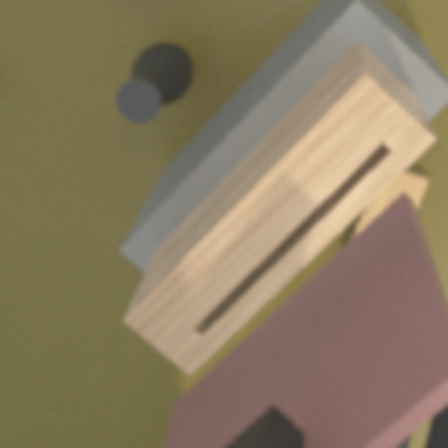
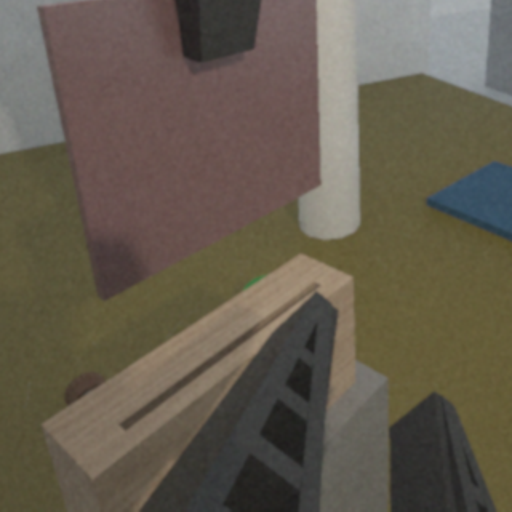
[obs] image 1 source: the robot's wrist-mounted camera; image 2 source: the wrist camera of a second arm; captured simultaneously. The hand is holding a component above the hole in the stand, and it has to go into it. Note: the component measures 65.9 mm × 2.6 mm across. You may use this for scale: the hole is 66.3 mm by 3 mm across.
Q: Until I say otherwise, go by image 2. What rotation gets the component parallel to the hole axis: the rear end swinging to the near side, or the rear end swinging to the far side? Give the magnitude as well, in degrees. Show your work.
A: If it were straight, the component would be seen about 60° from end-on
It's seen about 59° from end-on
Its rear end leans 60 - 59 = 1° to the near side, so its leading end points to the far side
=> 1 degree to the far side

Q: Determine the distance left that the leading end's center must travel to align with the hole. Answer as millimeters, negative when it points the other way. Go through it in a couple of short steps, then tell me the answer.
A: Leading end at (227, 232), hole at (235, 344)
Gap along the axis ≈ 33.4 mm
Pushed straight in, it lands at (240, 340)
Its miss has a component of 5.3 px right
Scale that way ≈ 3.87 px/mm
Offset = 5.3 / 3.87 = 1.4 mm
=> 1.4
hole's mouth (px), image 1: (288, 243)
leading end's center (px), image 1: (288, 305)
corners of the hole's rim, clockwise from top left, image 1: (193, 328), (382, 142), (392, 151), (202, 336)
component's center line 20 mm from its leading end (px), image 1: (285, 362)
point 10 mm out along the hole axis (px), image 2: (231, 313)
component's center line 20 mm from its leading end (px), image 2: (220, 158)
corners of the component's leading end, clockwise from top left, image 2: (99, 296), (314, 183), (320, 186), (105, 301)
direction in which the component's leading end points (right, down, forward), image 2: [0.00, 0.92, 0.39]
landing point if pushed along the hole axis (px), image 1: (293, 238)
